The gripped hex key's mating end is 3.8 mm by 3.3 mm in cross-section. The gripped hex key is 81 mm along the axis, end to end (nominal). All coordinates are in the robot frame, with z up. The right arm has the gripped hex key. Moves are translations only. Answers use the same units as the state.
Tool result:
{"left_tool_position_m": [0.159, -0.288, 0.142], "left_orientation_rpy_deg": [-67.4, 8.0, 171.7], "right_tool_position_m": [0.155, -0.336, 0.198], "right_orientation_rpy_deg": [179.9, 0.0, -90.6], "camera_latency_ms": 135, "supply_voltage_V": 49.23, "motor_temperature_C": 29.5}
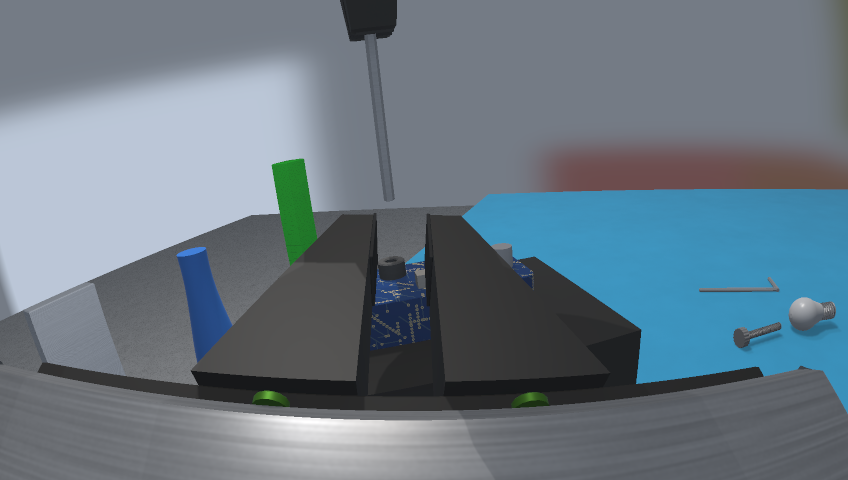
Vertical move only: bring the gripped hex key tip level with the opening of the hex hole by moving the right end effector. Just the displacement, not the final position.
[0.000, 0.000, -0.019]
